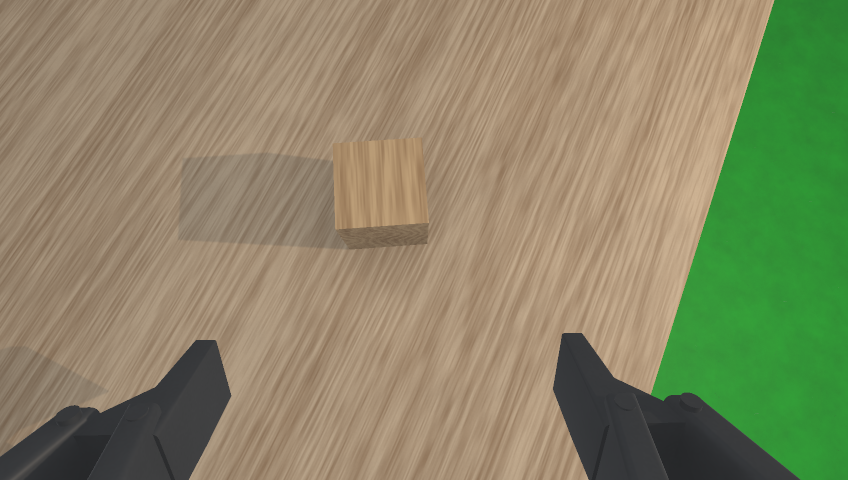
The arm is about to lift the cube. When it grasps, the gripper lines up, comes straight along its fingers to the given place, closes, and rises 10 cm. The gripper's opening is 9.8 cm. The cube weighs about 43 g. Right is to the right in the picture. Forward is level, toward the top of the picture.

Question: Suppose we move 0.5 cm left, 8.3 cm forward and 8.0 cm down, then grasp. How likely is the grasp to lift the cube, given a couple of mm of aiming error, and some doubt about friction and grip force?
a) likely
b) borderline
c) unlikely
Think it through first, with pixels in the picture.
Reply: Open fingertips: [299, 193] and [488, 190]
Their height above the table: 1.4 cm
Way in: clear.
The fingers overlap it by 3.8 cm from their tips.
Width at the pads: 4.2 cm
Once gripped, the pads press on it head-on.
Weight: about 43 g
Center of mass: [383, 197]
The pads can hold that.
Answer: a
